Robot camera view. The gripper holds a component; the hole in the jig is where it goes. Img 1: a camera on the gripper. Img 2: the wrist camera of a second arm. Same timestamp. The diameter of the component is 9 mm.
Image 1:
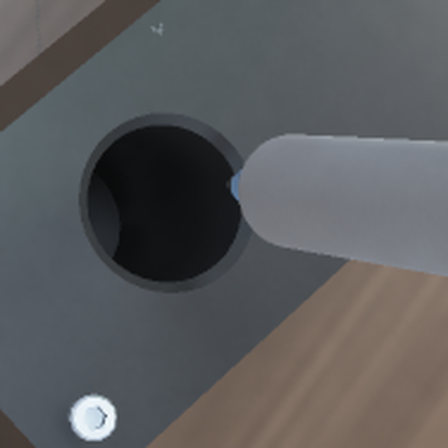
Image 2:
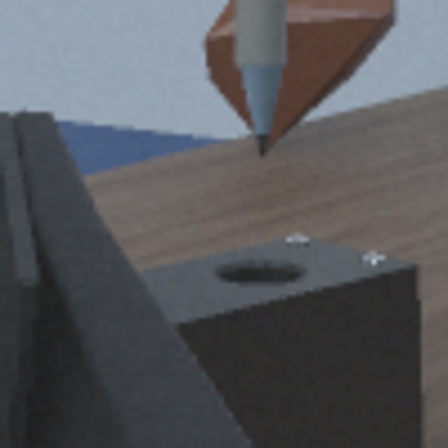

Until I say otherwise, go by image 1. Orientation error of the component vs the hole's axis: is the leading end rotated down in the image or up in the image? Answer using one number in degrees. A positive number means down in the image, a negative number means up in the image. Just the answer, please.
-5
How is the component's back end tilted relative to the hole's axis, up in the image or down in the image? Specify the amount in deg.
down, 5 degrees
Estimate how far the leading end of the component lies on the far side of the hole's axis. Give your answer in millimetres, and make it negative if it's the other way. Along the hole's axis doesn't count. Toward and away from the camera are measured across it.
-1
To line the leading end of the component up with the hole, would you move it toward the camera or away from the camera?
away
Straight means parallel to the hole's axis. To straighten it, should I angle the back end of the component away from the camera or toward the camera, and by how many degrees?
Away from the camera, 3 degrees
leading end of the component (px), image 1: [231, 184]
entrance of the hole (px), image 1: [169, 203]
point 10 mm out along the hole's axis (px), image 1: [202, 196]
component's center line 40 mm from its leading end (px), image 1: [402, 203]
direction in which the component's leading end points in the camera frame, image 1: [-0.49, -0.13, 0.86]
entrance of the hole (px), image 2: [260, 272]
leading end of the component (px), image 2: [262, 156]
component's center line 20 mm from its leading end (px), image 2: [261, 42]
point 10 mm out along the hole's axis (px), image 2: [258, 216]
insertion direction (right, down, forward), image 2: [0.05, 1.00, 0.08]
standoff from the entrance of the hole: 21 mm
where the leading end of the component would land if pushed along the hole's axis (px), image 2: [266, 273]
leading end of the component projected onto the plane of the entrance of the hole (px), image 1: [158, 198]
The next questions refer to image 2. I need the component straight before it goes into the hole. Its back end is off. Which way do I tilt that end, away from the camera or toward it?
Toward the camera.
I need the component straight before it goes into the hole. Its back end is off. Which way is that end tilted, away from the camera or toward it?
Away from the camera.
